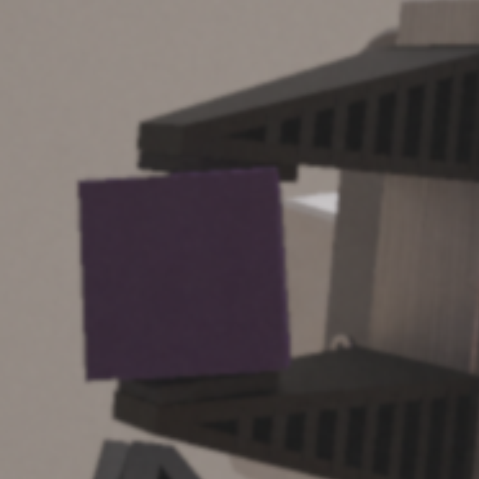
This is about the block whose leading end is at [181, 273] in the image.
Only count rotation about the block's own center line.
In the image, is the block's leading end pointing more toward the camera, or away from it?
Toward
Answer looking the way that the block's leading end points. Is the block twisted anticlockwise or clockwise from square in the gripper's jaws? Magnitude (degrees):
Clockwise, 9.0 degrees
